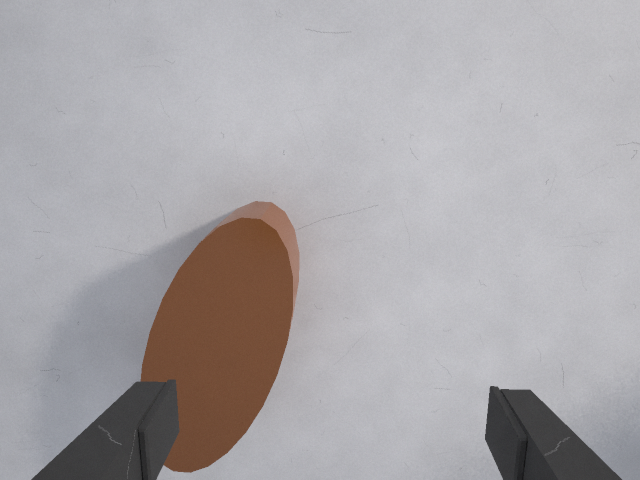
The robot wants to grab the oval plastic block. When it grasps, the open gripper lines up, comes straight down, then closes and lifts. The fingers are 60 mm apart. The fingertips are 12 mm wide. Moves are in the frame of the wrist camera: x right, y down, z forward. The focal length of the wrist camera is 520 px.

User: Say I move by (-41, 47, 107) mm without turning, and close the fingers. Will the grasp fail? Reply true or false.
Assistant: true
